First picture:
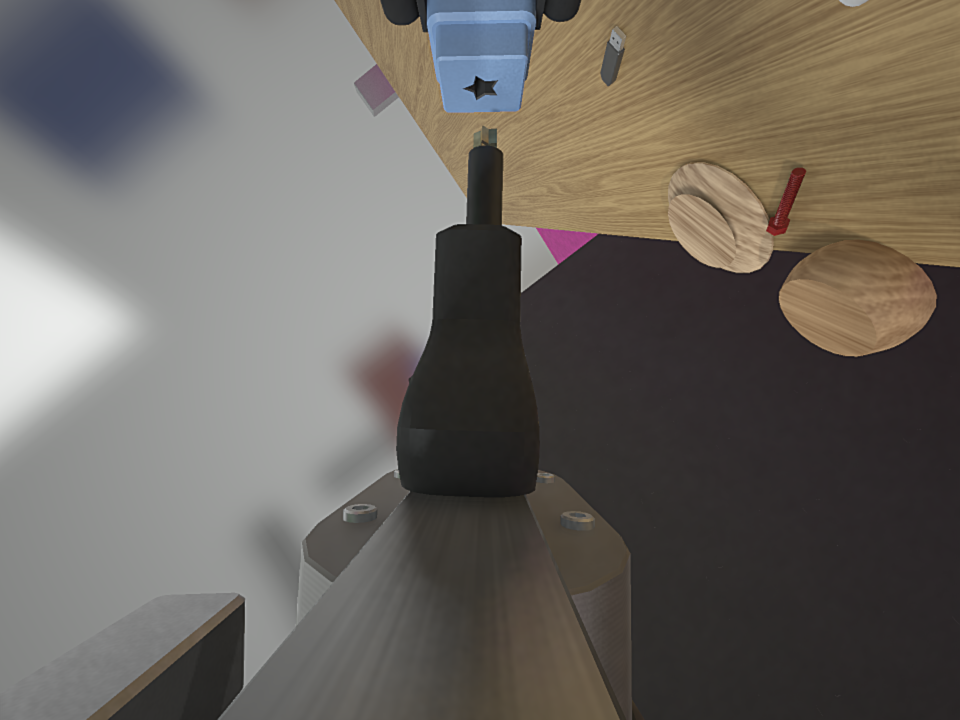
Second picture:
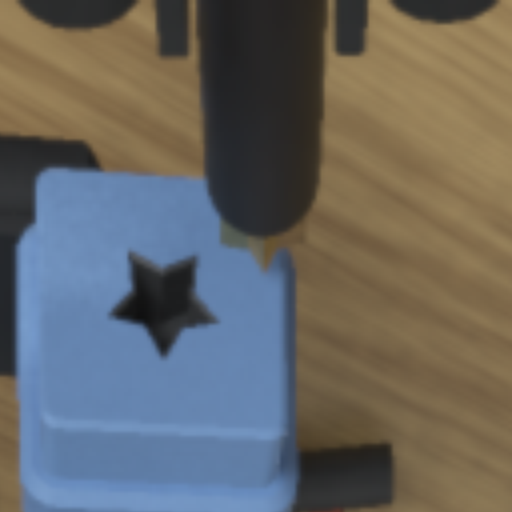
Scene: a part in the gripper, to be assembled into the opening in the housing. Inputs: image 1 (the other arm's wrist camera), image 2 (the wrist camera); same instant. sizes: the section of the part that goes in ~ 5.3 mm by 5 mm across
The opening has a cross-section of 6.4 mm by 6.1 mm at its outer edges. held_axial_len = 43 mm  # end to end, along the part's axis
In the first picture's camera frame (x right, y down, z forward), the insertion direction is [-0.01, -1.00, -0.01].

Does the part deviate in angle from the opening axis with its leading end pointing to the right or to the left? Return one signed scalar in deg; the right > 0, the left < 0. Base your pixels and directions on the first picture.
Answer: 2
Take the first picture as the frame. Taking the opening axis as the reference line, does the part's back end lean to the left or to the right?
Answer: Left
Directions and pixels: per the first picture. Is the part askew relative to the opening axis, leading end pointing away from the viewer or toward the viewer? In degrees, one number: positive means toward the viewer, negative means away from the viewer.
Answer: -7
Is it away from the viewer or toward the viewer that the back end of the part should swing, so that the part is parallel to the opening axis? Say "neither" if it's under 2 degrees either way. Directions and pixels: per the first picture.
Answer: Away
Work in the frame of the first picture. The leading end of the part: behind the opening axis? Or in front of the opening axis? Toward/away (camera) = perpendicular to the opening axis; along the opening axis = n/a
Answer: Behind
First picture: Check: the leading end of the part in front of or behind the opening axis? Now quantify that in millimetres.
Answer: 6 mm behind
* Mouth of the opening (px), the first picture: [482, 88]
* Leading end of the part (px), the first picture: [486, 133]
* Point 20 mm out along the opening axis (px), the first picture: [483, 190]
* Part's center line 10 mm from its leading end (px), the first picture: [485, 177]
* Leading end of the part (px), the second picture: [263, 230]
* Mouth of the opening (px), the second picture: [163, 300]
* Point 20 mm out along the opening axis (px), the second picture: [181, 40]
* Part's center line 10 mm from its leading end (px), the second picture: [262, 106]
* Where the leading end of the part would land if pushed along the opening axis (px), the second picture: [253, 292]
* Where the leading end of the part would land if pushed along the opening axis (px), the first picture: [486, 106]
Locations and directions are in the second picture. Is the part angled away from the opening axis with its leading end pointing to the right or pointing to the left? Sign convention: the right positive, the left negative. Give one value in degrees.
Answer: 6
